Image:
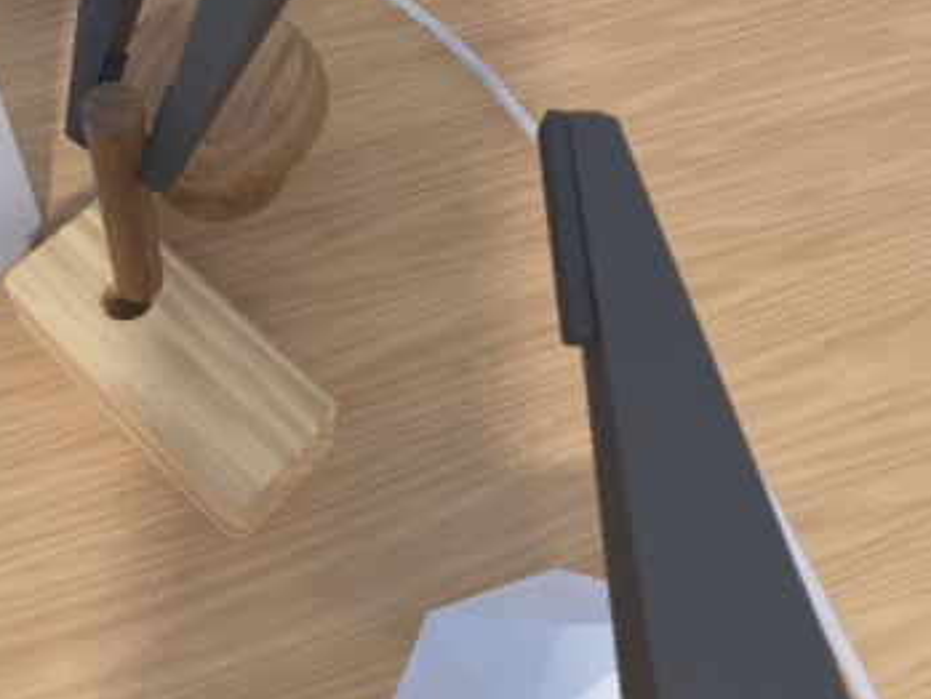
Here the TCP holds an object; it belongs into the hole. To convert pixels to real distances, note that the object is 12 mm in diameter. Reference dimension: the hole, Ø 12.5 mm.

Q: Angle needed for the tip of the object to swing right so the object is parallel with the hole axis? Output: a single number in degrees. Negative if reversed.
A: 1
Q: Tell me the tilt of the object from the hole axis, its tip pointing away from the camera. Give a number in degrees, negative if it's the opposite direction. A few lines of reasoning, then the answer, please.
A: If it were straight, the object would be seen about 28° from end-on
It's seen about 26° from end-on
Its top leans 28 - 26 = 2° towards the camera, so its tip points away from the camera
Answer: 2
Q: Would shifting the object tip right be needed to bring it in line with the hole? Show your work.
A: Tip at (139, 279), hole at (127, 295)
Gap along the axis ≈ 8.0 mm
Pushed straight in, it lands at (142, 294)
Its miss has a component of 15.4 px right
Scale that way ≈ 4.03 px/mm
Offset = 15.4 / 4.03 = 3.8 mm
Answer: no
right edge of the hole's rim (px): (151, 289)
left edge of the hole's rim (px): (102, 301)
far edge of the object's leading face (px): (134, 258)
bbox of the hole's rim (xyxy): [102, 273, 151, 318]
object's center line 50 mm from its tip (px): (123, 176)
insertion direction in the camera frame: [0.00, 0.57, 0.82]
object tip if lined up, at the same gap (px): (123, 280)
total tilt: 3°
